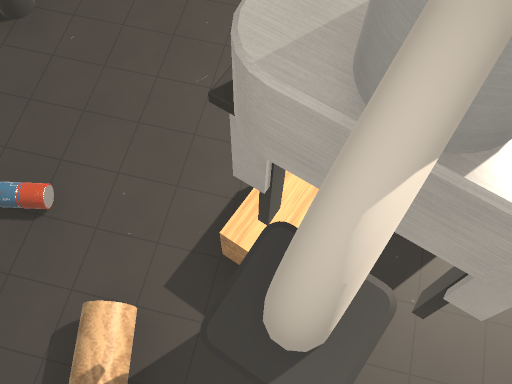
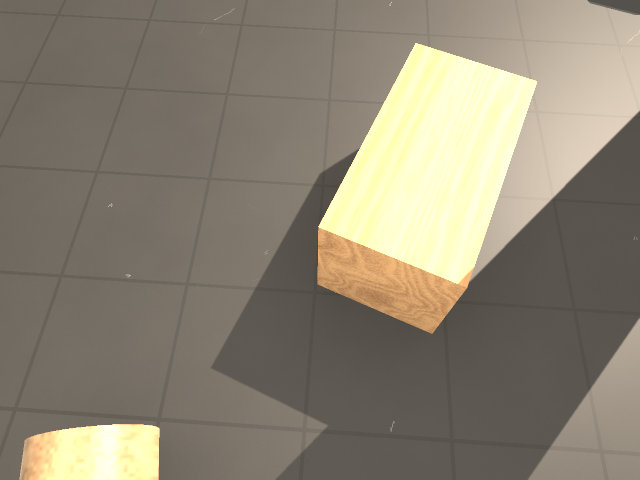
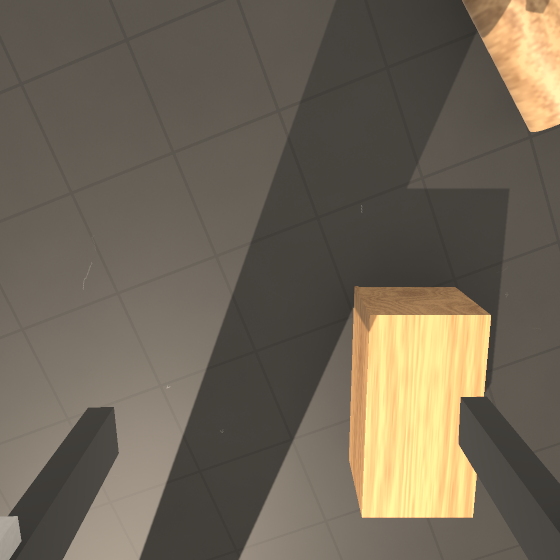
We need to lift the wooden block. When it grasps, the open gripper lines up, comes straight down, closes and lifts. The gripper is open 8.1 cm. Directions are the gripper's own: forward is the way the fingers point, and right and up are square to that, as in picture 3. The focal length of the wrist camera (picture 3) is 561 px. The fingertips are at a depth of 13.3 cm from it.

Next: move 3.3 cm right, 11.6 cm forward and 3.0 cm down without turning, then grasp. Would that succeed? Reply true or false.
false

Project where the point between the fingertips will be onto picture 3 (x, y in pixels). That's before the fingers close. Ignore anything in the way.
(359, 360)

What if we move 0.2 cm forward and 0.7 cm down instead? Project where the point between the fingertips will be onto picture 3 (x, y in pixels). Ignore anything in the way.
(288, 448)

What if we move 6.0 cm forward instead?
(285, 340)
